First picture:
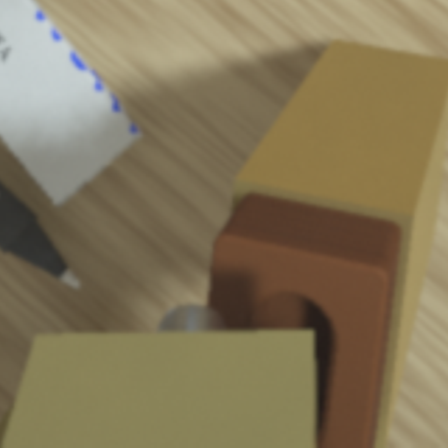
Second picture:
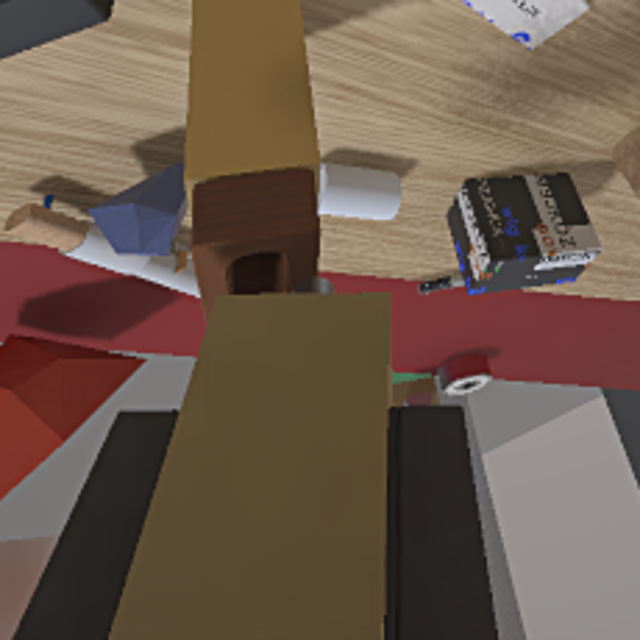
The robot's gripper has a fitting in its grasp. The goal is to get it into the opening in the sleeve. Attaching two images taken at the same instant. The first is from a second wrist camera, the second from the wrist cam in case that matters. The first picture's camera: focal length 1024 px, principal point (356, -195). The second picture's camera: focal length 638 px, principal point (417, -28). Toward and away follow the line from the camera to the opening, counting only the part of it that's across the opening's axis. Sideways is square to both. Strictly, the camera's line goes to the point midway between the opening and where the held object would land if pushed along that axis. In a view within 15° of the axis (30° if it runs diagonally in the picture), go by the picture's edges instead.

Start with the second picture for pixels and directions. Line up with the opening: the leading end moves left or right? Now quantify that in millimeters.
Left, 8.5 mm
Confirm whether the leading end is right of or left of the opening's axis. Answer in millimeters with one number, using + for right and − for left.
+8.5
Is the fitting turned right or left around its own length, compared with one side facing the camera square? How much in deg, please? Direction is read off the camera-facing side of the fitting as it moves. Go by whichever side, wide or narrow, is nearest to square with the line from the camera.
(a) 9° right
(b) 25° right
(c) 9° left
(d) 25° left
c
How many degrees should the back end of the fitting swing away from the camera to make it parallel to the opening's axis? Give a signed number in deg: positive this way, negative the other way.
+18
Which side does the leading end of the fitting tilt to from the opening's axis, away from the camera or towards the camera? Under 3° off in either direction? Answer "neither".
Away
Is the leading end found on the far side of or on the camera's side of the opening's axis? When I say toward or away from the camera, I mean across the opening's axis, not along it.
Far side
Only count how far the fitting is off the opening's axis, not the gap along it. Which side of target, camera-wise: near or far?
Far.
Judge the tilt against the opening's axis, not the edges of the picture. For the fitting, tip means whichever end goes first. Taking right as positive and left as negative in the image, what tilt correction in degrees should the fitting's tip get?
-13°
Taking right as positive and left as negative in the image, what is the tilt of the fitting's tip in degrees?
13°
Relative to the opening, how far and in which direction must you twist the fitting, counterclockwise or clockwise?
Twist it 5° clockwise.
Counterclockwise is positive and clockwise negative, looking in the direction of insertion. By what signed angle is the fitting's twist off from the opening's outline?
+5°
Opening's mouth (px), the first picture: (285, 377)
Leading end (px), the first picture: (195, 356)
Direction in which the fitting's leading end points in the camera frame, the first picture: [-0.02, -0.39, 0.92]
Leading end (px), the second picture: (316, 309)
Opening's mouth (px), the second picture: (259, 280)
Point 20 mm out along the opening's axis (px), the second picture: (266, 425)
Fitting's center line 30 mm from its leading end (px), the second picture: (284, 530)
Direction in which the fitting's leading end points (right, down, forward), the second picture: [-0.02, -0.39, 0.92]
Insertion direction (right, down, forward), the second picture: [-0.22, -0.65, 0.73]
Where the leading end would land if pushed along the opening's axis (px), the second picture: (313, 280)
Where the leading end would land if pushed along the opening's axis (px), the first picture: (210, 330)
